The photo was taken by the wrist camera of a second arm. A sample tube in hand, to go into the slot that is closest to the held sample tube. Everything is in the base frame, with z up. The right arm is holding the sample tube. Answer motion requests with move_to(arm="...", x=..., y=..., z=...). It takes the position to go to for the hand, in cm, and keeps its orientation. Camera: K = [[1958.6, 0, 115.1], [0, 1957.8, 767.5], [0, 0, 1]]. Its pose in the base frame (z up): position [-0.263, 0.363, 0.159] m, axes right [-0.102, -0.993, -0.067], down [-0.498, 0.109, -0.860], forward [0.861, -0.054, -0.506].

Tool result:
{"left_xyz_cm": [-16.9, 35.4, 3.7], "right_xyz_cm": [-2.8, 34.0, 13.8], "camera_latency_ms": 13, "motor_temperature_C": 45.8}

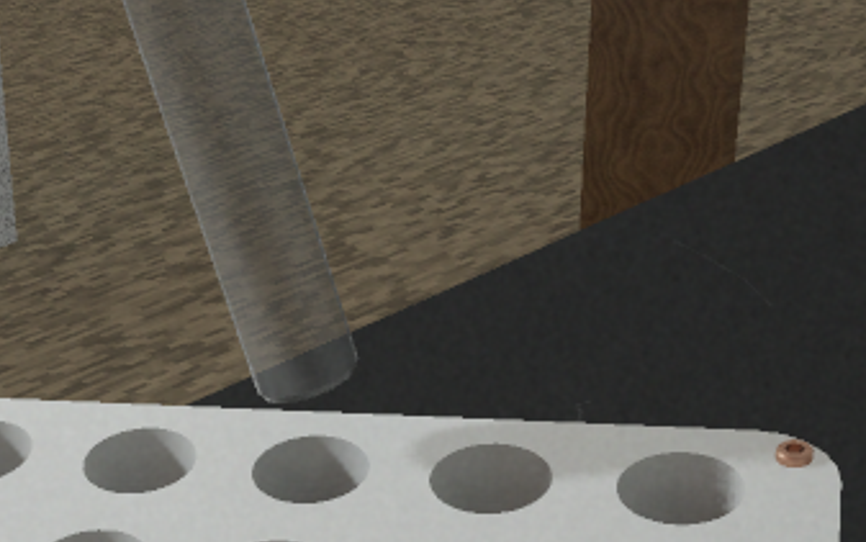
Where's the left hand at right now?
[-16.9, 35.4, 3.7]
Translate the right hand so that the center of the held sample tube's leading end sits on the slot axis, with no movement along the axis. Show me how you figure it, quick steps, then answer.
Now at [-2.8, 34.0, 13.8]
Move by [-0.2, 0.1, 0.0]
x: -2.8 - 0.2 = -3.0
y: 34.0 + 0.1 = 34.1
z: 13.8 + 0.0 = 13.8
Answer: move_to(arm="right", x=-3.0, y=34.1, z=13.8)
